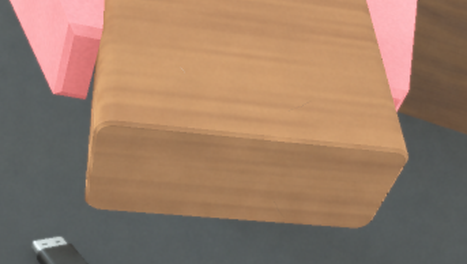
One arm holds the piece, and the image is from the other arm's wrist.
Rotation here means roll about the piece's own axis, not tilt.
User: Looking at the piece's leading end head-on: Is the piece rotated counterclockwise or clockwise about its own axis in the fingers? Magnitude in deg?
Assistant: 6° counterclockwise
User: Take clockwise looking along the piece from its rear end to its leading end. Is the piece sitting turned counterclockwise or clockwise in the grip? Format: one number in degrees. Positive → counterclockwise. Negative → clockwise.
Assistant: -6
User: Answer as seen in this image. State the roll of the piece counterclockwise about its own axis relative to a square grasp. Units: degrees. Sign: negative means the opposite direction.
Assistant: 6
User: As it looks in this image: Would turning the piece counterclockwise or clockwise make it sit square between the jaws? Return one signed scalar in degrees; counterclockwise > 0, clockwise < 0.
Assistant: -6
